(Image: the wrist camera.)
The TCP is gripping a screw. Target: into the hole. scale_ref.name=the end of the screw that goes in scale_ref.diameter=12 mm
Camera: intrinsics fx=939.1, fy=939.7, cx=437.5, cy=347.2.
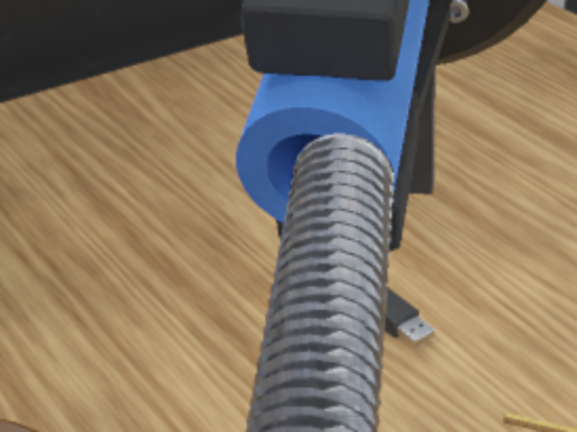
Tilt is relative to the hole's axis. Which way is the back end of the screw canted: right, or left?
It's canted right.
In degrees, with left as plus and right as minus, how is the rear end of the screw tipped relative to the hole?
-4°
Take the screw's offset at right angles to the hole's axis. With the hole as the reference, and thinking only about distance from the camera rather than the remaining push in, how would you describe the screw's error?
Closer to the camera than the target
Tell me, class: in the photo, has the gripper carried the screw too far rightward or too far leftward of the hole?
It has carried it too far rightward.
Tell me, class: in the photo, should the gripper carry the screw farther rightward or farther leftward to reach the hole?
It should carry it farther leftward.
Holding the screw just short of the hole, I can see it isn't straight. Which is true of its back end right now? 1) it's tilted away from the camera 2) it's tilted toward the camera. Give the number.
2
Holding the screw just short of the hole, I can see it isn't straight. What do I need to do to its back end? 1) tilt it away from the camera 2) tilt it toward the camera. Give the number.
1
